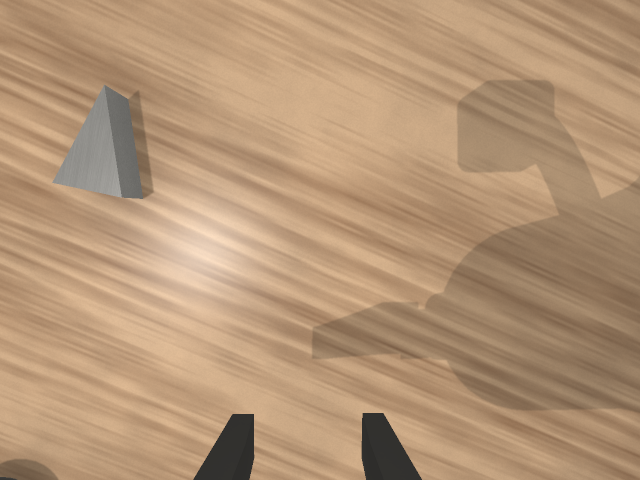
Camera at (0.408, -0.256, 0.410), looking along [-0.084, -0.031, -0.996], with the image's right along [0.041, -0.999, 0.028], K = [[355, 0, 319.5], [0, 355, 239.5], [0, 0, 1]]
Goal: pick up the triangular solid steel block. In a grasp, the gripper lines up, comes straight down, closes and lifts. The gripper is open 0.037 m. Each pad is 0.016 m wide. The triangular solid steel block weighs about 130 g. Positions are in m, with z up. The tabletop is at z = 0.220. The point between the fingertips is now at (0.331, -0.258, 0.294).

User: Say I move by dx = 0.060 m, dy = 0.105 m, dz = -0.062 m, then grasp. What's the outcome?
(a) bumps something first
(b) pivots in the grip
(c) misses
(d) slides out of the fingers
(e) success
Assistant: c

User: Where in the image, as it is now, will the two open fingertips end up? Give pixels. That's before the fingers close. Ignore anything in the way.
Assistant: (62, 236) and (138, 237)

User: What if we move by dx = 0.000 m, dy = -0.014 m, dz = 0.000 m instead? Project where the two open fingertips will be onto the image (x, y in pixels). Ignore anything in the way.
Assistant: (294, 437) and (401, 436)

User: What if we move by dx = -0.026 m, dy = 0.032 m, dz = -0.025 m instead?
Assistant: (184, 456) and (273, 455)
